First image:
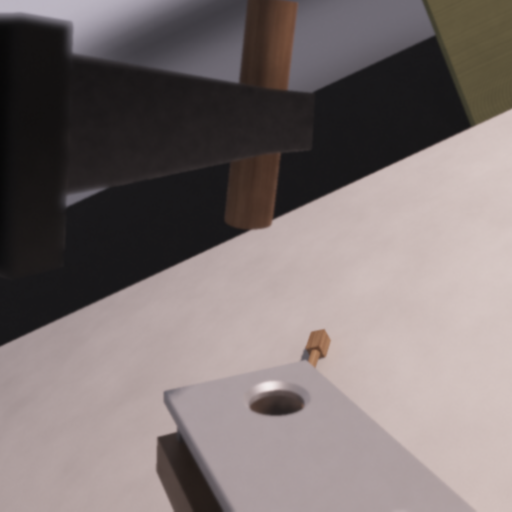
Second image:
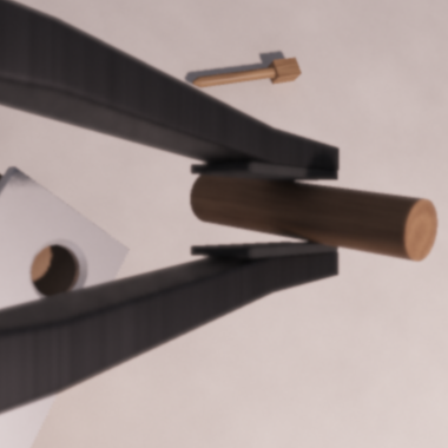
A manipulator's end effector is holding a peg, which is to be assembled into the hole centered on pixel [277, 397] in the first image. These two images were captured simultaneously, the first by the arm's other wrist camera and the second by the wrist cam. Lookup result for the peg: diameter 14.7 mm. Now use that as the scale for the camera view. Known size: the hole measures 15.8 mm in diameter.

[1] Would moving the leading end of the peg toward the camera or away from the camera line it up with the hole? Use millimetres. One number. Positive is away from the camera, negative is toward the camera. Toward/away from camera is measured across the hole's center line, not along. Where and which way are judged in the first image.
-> -23.4

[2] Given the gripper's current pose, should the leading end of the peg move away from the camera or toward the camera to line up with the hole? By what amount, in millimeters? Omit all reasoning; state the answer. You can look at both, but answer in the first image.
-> Toward, 23.4 mm

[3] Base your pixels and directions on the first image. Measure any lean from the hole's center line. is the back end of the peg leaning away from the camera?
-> no

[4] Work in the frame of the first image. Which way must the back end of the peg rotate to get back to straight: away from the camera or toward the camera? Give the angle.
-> Away from the camera, 6°

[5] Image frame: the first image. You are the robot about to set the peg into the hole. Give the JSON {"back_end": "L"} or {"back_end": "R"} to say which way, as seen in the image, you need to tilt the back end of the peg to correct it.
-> {"back_end": "L"}

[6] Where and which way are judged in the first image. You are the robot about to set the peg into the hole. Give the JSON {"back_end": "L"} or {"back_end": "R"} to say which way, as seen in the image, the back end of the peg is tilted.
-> {"back_end": "R"}

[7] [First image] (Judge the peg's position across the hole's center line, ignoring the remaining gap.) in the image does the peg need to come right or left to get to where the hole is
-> right

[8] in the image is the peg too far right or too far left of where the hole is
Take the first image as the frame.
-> too far left
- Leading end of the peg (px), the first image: (248, 221)
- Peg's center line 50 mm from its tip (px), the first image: (266, 62)
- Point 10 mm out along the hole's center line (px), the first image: (278, 363)
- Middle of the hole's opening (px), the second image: (59, 271)
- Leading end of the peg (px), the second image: (210, 196)
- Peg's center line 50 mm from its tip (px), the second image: (356, 219)
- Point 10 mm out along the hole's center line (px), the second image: (82, 272)
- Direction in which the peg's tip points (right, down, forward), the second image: [-0.85, -0.14, 0.50]
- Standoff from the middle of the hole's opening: 45.1 mm
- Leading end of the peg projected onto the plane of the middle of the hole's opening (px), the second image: (99, 197)
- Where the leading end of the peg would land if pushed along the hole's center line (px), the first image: (243, 361)

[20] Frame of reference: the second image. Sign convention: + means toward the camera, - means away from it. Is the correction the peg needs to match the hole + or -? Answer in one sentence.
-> The correction is +.
